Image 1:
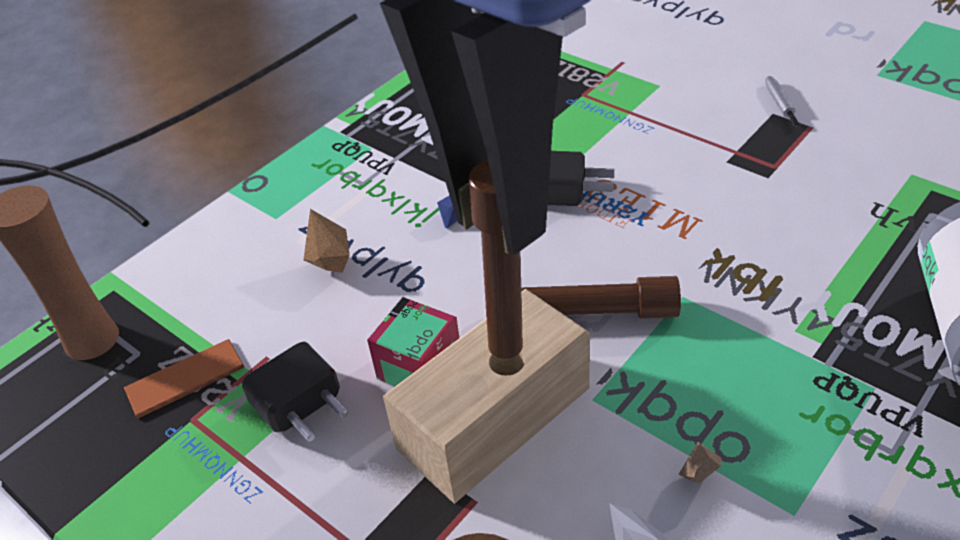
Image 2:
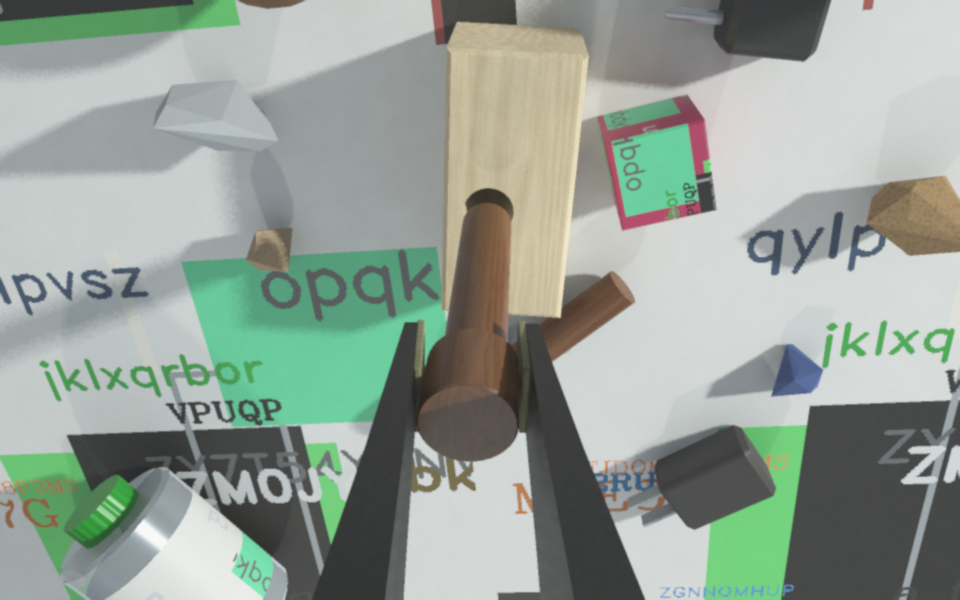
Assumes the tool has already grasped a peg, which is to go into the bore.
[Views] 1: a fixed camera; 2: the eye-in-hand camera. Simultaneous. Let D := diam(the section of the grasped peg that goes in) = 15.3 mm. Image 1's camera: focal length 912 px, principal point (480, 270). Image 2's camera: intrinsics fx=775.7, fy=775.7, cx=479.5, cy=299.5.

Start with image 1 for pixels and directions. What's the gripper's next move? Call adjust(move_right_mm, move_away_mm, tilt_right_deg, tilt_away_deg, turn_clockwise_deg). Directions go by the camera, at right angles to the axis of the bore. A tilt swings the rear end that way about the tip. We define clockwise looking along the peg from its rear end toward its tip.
adjust(-0.1, 0.1, -2, -1, 0)
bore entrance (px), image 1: (506, 361)
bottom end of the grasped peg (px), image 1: (505, 345)
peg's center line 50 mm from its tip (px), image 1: (501, 261)
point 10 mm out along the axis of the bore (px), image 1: (505, 346)
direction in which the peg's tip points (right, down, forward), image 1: [0.05, 0.73, 0.68]
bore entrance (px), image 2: (488, 211)
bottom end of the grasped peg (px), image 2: (486, 225)
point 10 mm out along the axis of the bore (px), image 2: (487, 224)
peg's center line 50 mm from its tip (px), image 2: (478, 312)
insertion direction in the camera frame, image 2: [0.05, -0.49, 0.87]
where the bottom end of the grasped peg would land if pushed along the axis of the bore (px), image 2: (488, 211)
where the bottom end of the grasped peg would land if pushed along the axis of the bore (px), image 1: (506, 361)
